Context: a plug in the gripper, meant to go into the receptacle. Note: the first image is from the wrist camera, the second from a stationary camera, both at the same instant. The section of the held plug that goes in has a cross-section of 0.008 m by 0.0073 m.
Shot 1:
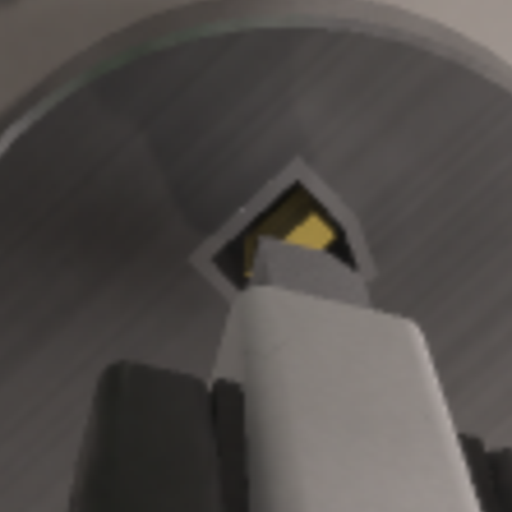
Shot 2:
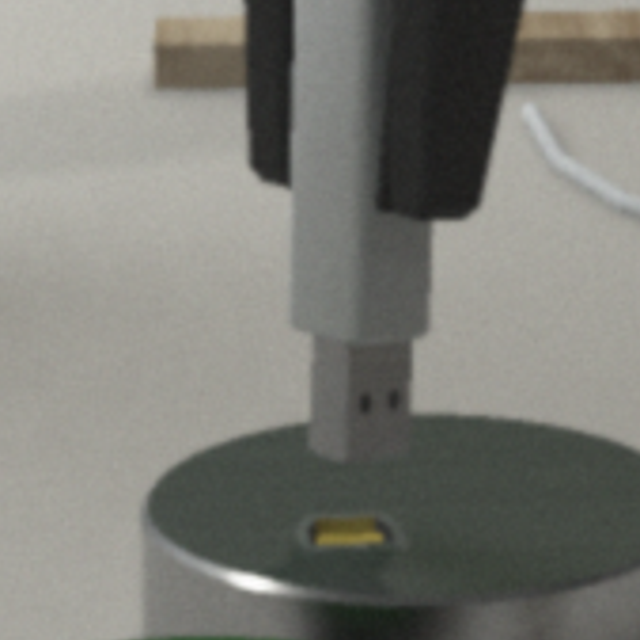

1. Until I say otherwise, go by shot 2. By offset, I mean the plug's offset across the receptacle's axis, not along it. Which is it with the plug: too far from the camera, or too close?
Too far from the camera, 1 mm.

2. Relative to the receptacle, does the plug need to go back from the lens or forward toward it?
Forward toward the lens, 1 mm.

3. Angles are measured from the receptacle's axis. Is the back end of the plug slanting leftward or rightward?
It slants rightward.

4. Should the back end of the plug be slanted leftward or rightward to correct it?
It should be slanted leftward.

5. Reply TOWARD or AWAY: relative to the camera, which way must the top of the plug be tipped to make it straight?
TOWARD
